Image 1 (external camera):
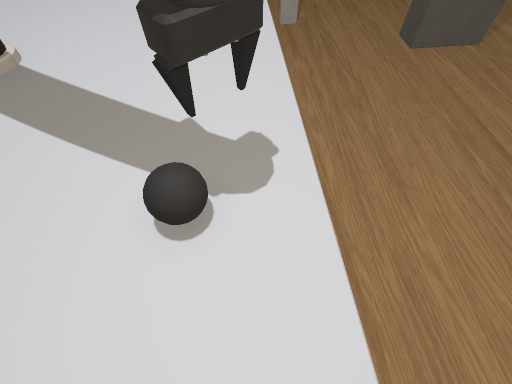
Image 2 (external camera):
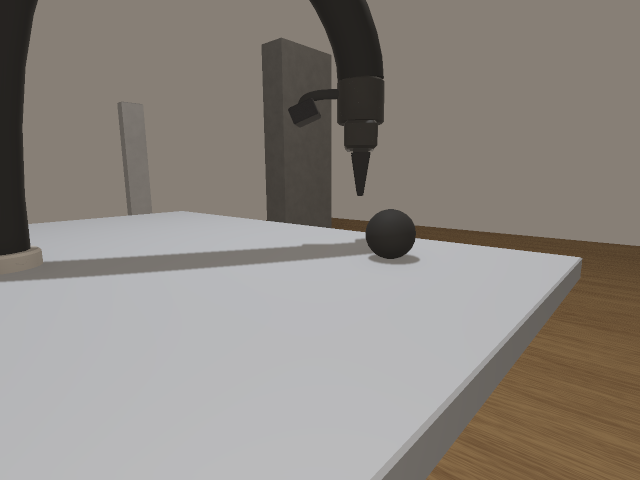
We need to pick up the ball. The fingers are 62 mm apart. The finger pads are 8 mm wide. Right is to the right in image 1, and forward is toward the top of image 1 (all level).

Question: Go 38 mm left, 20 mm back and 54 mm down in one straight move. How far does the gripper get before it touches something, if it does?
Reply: All the way
